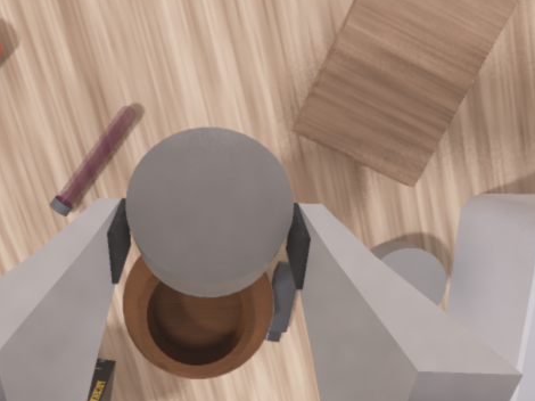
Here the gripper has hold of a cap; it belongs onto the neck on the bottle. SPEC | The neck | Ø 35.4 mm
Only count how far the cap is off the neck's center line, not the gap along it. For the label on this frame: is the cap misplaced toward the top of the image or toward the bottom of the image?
Top

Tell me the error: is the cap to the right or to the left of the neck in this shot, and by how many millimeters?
To the right, 3 millimeters

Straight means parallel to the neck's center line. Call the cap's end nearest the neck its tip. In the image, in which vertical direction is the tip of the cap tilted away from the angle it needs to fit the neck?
Down

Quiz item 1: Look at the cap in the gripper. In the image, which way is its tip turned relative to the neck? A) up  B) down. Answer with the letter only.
B

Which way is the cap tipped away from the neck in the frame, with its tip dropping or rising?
dropping
